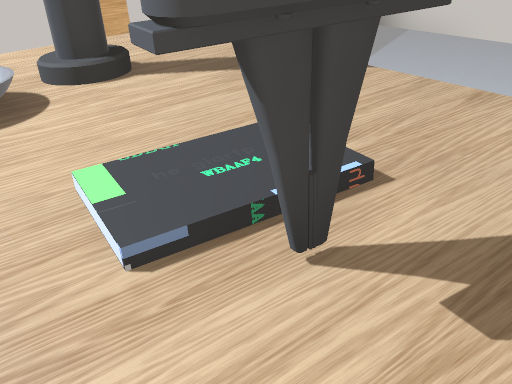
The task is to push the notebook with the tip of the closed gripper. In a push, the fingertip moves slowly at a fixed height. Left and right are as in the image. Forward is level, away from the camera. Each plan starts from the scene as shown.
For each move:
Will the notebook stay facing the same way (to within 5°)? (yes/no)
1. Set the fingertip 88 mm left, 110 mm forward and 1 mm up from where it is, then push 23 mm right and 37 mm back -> no
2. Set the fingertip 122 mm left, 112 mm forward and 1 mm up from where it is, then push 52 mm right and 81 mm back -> no
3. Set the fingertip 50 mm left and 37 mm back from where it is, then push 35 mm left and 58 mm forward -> no
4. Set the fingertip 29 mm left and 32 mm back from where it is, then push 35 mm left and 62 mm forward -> no
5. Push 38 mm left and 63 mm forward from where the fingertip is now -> yes
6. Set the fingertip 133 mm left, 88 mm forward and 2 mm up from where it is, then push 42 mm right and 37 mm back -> no
